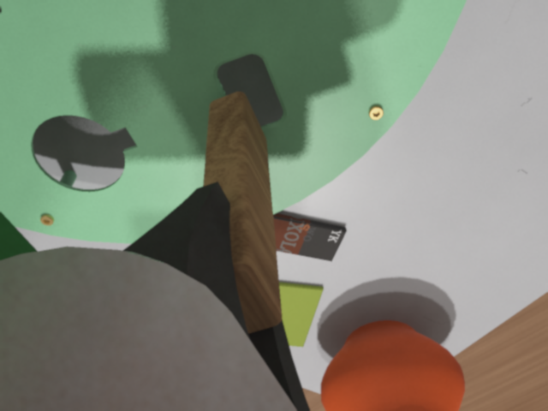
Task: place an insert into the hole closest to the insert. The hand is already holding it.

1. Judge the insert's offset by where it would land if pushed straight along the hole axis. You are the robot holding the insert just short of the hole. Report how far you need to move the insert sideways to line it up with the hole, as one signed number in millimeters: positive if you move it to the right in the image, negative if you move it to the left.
+3.3 mm
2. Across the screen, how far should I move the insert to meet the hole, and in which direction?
3.3 mm to the right
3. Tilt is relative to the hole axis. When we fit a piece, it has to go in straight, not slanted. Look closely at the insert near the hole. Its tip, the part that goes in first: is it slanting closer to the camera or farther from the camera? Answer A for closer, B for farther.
A
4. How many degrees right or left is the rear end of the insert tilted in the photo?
2° right.
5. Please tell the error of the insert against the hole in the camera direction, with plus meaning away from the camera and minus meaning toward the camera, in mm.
+8.6 mm
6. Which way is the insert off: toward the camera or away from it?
Away from the camera, 8.6 mm.
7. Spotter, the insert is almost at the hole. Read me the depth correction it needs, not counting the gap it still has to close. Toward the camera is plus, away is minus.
+8.6 mm
